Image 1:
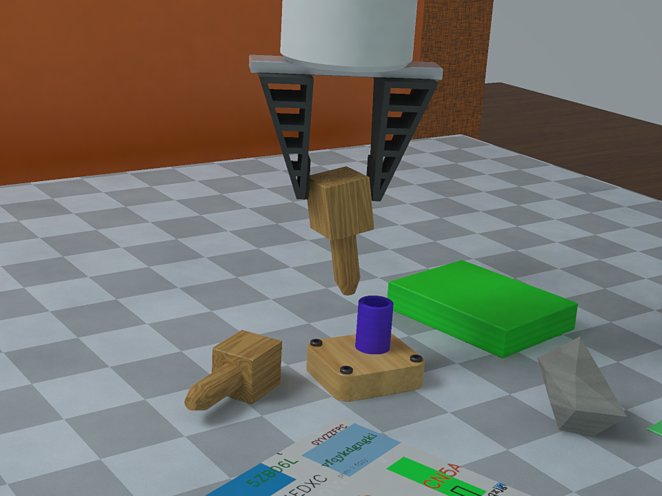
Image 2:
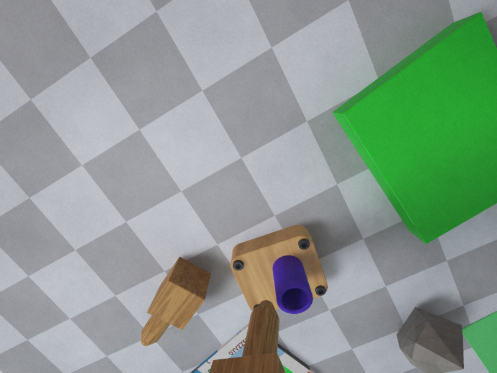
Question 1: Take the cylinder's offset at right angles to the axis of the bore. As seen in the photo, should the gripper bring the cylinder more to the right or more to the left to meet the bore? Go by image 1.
It should bring it more to the right.
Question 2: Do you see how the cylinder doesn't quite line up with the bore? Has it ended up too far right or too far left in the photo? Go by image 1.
It's ended up too far left.
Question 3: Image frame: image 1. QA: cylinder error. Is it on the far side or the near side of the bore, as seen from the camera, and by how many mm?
Near side, 1.7 mm
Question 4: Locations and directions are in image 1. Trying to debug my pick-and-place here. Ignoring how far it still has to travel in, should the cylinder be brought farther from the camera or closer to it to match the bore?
Farther
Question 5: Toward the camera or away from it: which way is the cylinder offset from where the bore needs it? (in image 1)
Toward
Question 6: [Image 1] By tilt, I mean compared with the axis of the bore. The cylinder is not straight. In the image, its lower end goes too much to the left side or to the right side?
right
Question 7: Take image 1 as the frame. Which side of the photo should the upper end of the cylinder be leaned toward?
The right.
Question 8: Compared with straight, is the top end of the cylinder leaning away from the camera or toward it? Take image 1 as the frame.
Toward
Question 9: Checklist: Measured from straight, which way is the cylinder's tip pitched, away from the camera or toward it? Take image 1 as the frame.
The tip is pitched 2.6° away from the camera.
